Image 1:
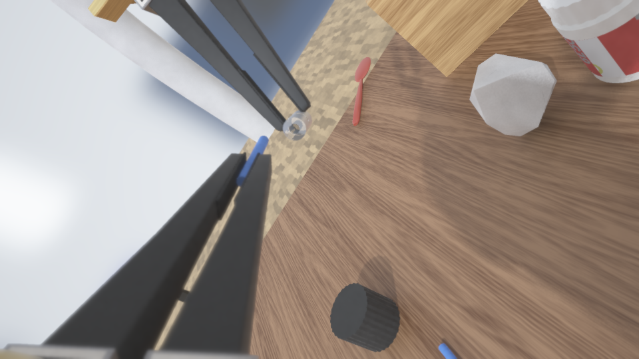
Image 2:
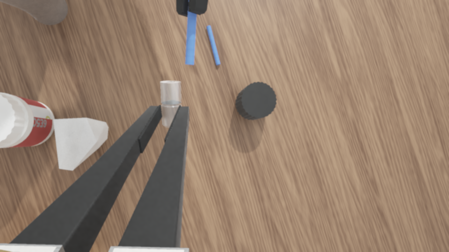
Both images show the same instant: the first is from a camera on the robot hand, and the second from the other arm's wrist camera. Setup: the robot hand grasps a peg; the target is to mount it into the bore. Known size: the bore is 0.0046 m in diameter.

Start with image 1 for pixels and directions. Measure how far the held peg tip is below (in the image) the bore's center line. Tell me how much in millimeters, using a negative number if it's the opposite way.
+3.2
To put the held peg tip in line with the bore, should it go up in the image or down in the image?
Up
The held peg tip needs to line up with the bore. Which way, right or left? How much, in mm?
Right, 11.9 mm
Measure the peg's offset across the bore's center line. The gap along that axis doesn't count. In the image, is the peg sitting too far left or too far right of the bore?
Left
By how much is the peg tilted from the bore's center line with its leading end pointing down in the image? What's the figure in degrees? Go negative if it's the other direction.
-7.8
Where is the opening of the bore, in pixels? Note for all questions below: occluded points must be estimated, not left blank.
(294, 129)
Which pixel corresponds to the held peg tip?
(263, 140)
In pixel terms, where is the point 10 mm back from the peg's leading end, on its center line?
(259, 148)
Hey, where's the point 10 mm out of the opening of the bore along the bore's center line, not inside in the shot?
(290, 133)
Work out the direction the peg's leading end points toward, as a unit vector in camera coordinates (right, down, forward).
[0.05, -0.45, 0.89]
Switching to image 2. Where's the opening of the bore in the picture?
(170, 81)
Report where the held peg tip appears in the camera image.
(189, 64)
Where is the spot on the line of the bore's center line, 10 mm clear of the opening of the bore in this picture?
(169, 62)
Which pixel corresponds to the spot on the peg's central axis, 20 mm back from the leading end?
(191, 22)
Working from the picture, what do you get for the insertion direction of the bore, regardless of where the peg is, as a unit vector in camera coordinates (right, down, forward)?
[-0.02, 0.96, 0.27]
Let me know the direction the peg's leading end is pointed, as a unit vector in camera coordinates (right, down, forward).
[-0.07, 0.99, 0.14]
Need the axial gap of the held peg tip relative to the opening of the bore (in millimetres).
9.3 mm
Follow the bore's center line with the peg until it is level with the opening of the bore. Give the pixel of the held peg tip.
(189, 83)
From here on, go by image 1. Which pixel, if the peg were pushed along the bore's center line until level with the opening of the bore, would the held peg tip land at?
(268, 135)
